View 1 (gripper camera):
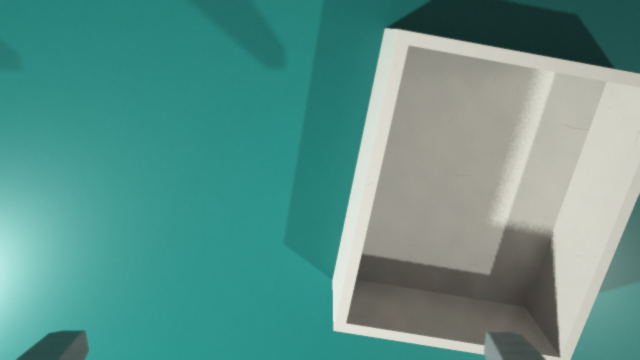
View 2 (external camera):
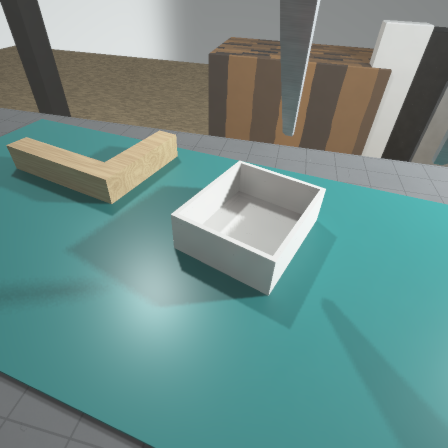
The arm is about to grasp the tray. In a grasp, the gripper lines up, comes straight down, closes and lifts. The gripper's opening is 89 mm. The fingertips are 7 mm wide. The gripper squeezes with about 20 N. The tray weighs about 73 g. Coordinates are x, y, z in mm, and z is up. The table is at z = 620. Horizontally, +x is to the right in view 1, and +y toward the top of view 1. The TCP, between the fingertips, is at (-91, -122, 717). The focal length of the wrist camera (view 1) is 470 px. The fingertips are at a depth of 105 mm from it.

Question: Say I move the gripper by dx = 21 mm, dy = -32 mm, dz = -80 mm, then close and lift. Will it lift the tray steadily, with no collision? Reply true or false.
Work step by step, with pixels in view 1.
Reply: Open fingertips: (245, 283) and (465, 283)
Their height above the table: 18 mm
Way in: clear.
The fingers overlap it by 19 mm from their tips.
Width at the pads: 5 mm
Once gripped, the pads press on it head-on.
Weight: about 73 g
Center of mass: (472, 194), 63 mm horizontally from the middle of where it's gripped
The pads can hold that.
Answer: true
